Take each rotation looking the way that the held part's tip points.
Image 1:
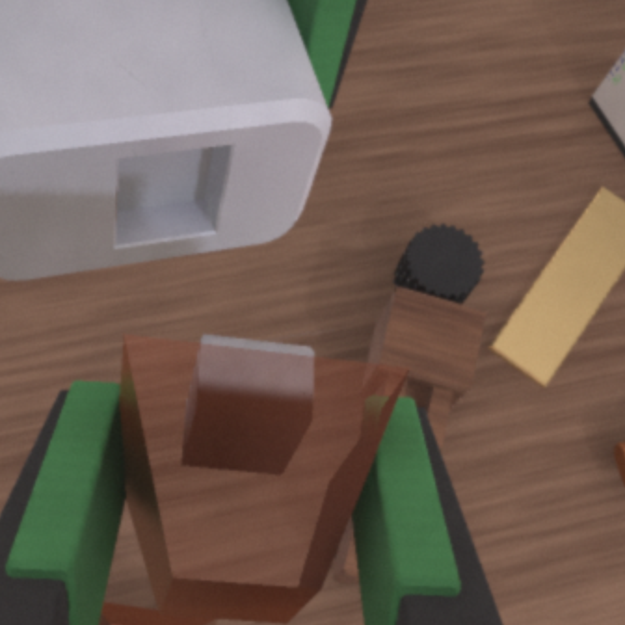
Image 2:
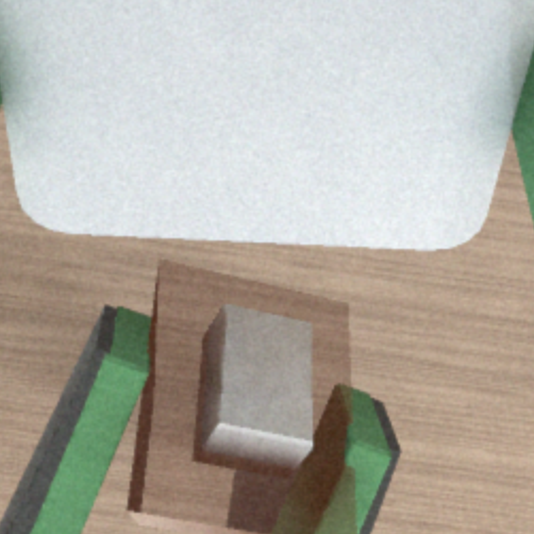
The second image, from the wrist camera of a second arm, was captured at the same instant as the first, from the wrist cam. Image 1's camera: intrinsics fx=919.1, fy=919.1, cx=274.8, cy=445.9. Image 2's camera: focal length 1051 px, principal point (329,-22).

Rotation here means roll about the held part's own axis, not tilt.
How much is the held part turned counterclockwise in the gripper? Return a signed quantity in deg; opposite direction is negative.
-8
